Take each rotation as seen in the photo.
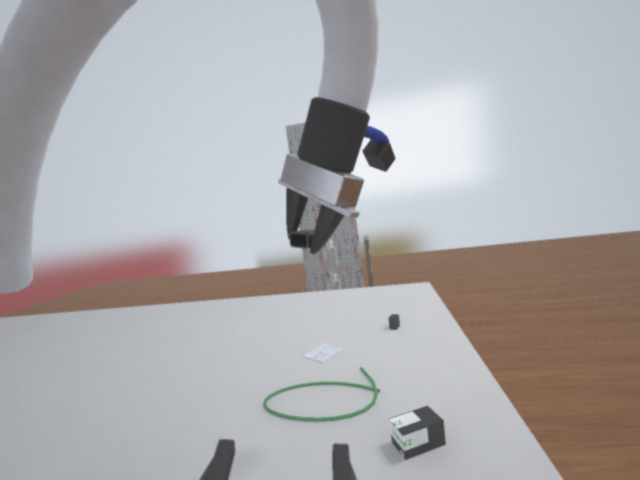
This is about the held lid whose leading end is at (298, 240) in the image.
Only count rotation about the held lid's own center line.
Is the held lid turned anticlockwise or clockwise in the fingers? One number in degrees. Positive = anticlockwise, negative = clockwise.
20
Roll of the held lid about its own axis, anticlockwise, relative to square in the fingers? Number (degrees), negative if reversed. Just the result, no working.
20
